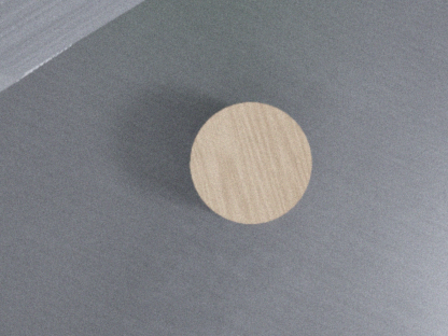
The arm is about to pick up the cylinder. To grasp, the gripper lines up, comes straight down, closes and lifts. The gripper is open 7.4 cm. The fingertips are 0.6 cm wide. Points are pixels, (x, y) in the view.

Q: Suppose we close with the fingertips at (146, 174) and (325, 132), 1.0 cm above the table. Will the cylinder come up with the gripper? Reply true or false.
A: true
